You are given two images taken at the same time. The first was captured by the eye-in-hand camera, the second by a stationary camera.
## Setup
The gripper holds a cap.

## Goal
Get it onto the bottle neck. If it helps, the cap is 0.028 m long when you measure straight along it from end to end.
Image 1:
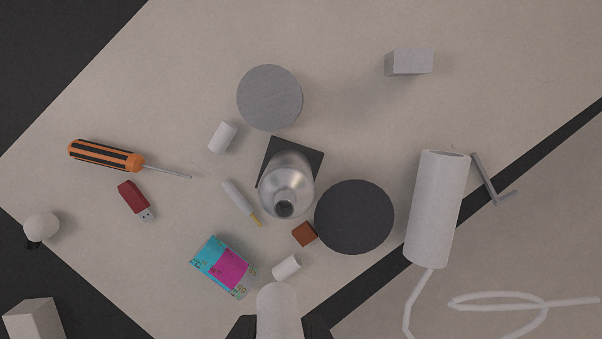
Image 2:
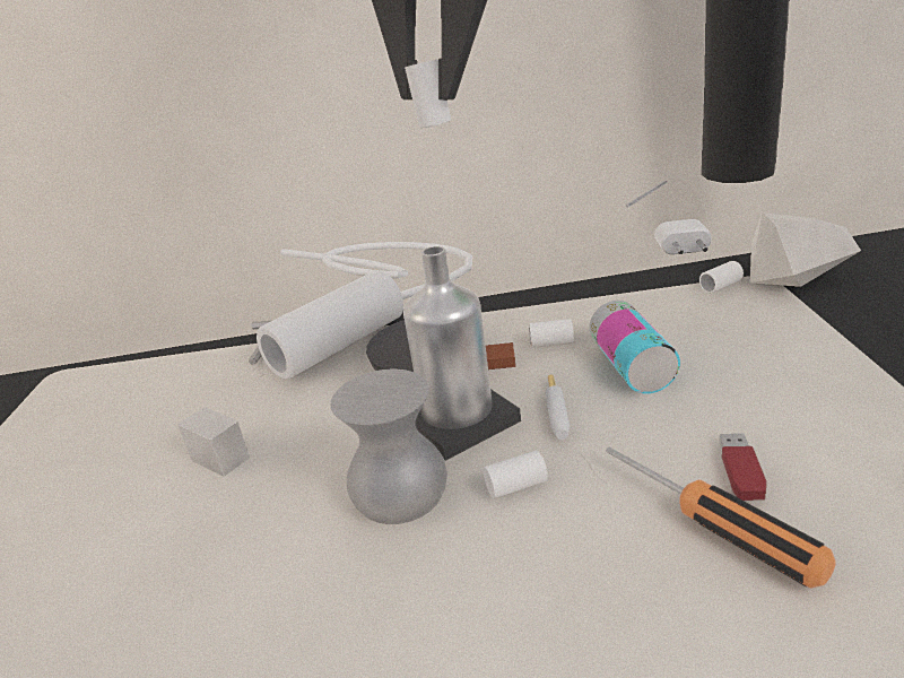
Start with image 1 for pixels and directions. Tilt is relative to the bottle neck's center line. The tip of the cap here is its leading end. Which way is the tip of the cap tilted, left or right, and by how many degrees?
Left, 8 degrees
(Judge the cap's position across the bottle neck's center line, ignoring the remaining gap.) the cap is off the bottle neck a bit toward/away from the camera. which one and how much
away, 15 mm
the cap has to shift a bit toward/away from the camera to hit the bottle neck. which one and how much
toward, 15 mm
